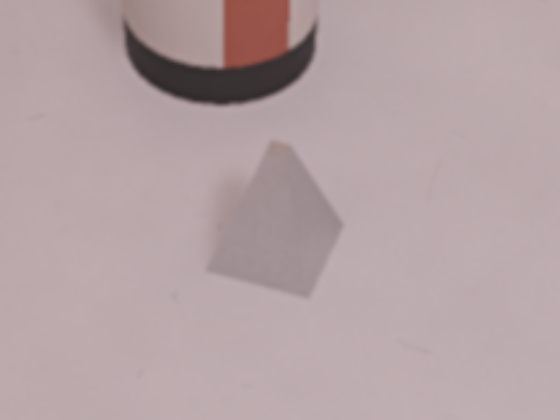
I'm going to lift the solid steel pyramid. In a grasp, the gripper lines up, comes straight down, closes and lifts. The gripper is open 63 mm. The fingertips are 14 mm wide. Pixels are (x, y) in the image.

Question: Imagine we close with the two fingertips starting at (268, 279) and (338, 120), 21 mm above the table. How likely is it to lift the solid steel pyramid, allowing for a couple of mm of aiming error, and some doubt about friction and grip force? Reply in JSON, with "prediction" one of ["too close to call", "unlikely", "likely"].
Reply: {"prediction": "likely"}
